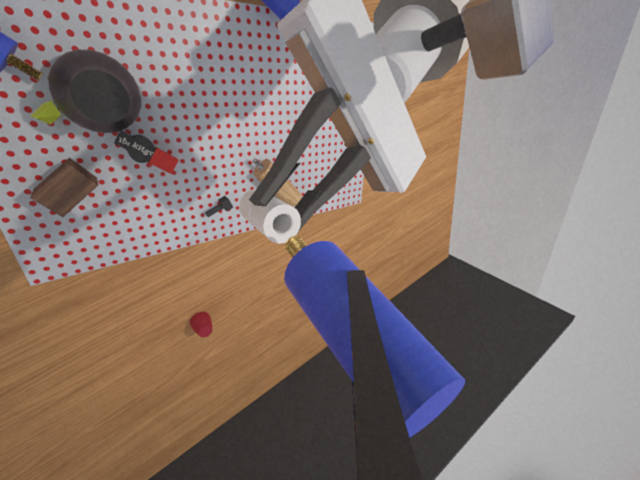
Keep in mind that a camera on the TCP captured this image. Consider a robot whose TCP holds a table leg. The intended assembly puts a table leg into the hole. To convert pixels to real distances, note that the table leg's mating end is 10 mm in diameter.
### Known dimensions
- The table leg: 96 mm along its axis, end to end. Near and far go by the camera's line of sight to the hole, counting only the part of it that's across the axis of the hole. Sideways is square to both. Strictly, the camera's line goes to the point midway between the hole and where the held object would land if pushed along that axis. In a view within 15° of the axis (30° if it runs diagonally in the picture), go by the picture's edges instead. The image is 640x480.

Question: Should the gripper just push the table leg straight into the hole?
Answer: Not yet. Swing the table leg's back end 10° toward the top of the picture and 10° to the near side, pivoting on its tip. Move the table leg 4.9 mm toward the top of the picture and 4.6 mm to the near side. Then slide it straight in.
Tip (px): [293, 243]
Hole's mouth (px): [282, 224]
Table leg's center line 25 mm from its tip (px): [316, 271]
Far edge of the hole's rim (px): [289, 229]
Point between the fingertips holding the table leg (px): [356, 309]
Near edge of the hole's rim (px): [275, 218]
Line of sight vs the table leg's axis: 44°
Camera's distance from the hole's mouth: 16.8 cm
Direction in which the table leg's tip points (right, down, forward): [-0.49, -0.53, 0.69]
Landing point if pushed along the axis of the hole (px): [283, 235]
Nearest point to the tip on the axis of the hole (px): [292, 231]
